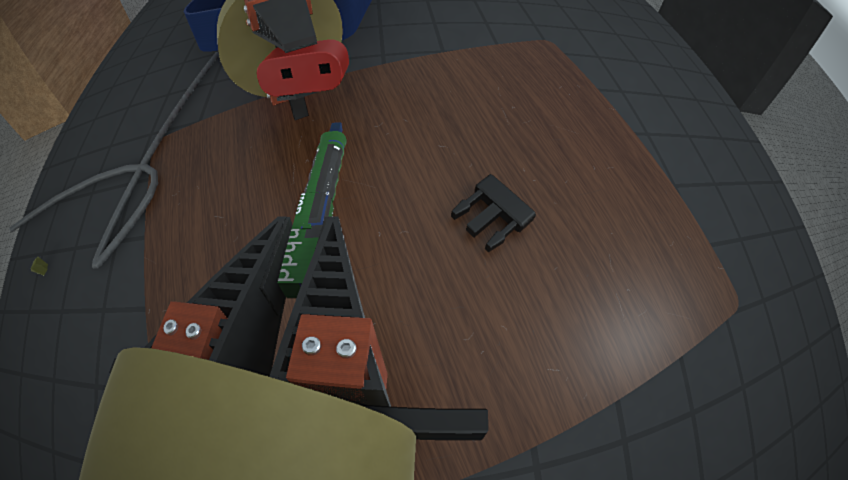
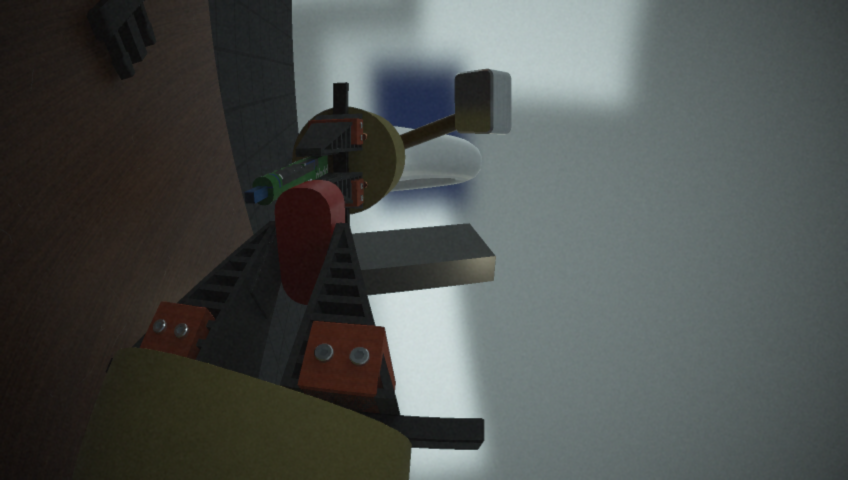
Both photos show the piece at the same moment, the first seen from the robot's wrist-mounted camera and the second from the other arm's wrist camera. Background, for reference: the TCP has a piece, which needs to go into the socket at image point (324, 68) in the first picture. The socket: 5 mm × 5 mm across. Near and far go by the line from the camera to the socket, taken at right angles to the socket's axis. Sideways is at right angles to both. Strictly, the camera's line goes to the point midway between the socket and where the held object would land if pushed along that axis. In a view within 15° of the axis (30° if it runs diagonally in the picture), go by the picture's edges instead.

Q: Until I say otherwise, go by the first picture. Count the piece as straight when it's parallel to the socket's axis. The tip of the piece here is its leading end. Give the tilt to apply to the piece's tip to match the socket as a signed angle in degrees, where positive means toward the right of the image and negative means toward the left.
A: +2.4°
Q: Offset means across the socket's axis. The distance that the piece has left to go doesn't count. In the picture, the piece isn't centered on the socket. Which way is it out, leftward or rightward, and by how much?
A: Rightward, 16 mm
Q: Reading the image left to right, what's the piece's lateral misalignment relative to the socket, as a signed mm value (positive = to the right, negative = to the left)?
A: +16 mm
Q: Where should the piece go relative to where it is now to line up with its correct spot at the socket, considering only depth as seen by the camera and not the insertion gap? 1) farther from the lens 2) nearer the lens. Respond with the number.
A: 2
